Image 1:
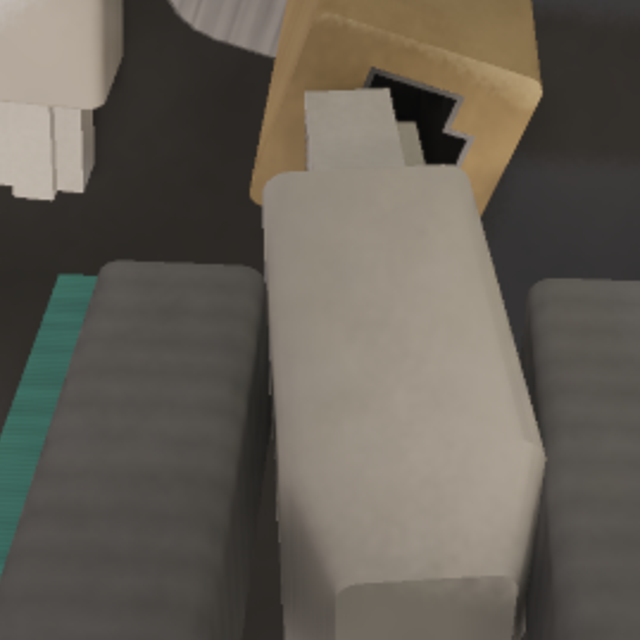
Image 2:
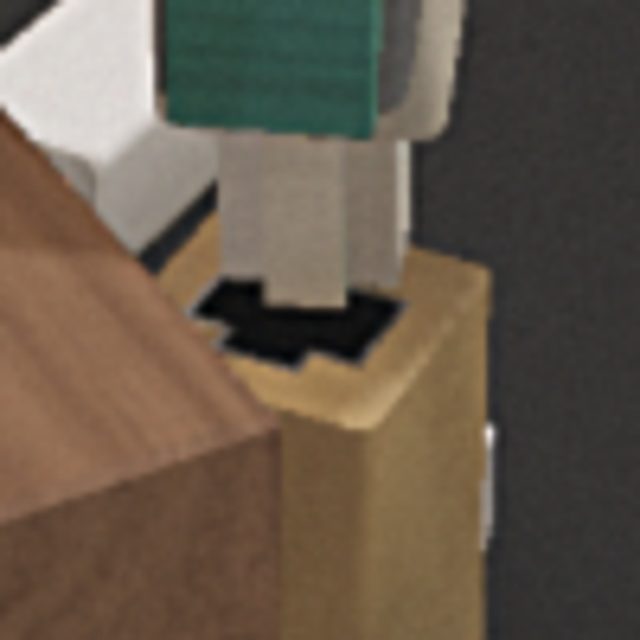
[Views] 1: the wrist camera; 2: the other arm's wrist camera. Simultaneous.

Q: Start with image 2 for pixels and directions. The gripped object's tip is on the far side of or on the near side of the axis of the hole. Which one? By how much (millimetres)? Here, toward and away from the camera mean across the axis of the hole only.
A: 3.4 mm to the far side

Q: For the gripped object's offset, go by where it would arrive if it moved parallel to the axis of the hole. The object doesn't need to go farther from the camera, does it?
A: No, it doesn't.

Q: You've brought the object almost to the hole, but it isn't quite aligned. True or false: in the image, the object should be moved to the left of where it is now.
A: True

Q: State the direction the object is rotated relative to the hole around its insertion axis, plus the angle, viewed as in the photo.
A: counterclockwise, 19°

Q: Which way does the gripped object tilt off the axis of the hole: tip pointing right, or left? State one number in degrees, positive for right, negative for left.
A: +2

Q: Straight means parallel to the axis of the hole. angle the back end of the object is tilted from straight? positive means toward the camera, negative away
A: +8°

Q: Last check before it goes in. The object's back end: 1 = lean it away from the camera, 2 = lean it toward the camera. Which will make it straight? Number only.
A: 1
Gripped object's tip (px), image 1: x=346, y=149
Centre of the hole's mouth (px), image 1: x=390, y=144
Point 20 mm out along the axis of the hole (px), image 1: x=382, y=303
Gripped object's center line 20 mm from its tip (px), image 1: x=371, y=314
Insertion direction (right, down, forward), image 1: [0.08, -0.56, 0.82]
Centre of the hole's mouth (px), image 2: x=296, y=309
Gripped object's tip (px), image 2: x=316, y=249
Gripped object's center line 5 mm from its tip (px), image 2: x=315, y=189
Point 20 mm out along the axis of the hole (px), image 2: x=297, y=36
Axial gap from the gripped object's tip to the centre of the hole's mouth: 2.2 mm
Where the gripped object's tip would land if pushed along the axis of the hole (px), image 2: x=316, y=279
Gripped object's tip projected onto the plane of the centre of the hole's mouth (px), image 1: x=347, y=134
